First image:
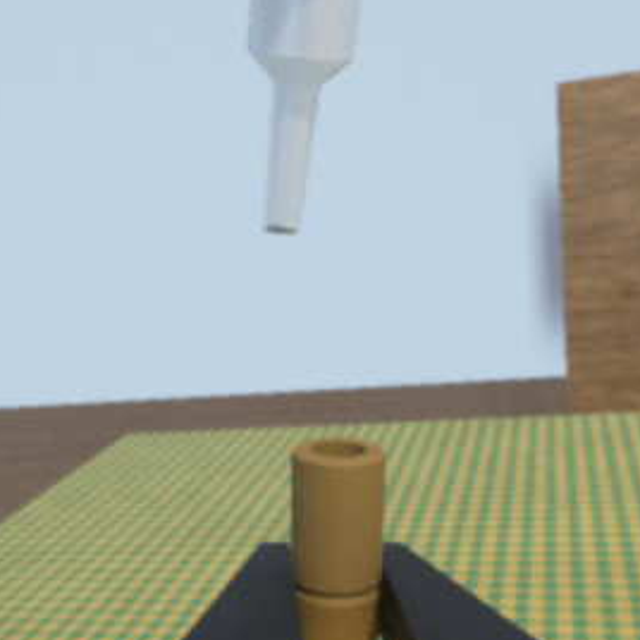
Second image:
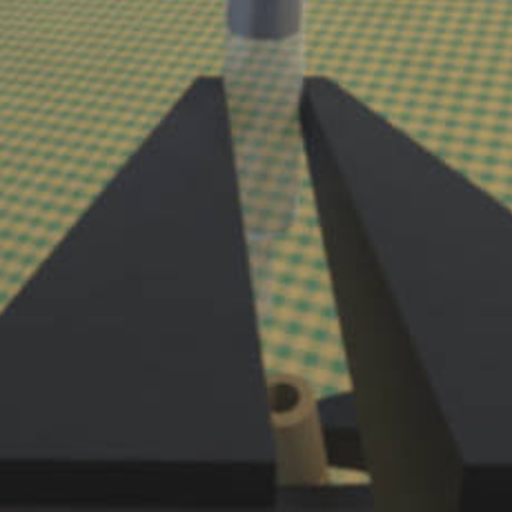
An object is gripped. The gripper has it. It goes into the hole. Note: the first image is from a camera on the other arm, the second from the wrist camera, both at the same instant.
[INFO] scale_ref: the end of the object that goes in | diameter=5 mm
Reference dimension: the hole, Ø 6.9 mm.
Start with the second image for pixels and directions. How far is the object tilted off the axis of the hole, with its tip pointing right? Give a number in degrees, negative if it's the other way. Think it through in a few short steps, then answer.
Tip at (257, 314)
50 mm back along its center line: (264, 22)
If it were straight, that would be at (199, 38)
The difference has a component of 67.2 px right
At about 7.14 px/mm, that's 67.2 / 7.14 = 9.4 mm
Its rear end leans asin(9.4 / 50) = 11° that way, so its tip points left
So: -11
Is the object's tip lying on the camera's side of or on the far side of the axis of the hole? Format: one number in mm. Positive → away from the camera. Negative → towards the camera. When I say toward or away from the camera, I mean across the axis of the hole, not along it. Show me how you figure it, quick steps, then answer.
The second image: tip at (257, 314), hole at (281, 397)
The first image: tip at (280, 230), hole at (338, 449)
Let g be the gap along the axis, d the offset away from the second image's camera, and s the offset to the right in the second image
s ≈ -1.0 mm
In the second image it looks 12.5 mm out along the axis: 0.67 g + 0.74 d = 12.5
In the first image it looks 25.2 mm out along the axis: 0.96 g + 0.1 d - 0.27 s = 25.2
Solving: g = 26.7 mm, d = -7.3 mm
So: -7.3
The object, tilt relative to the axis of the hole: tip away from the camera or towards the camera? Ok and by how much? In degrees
towards, 3 degrees
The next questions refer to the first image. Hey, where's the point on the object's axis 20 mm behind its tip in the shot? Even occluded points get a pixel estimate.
(301, 43)
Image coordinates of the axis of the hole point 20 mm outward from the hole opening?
(343, 287)
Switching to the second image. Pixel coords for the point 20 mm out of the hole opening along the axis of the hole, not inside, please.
(263, 312)
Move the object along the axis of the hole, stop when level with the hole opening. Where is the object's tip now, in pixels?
(282, 433)
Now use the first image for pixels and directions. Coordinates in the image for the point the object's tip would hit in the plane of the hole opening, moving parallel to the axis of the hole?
(279, 451)
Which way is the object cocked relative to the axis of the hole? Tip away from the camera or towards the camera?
away
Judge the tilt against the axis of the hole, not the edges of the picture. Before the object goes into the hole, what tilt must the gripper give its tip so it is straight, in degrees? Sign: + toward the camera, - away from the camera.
+9°
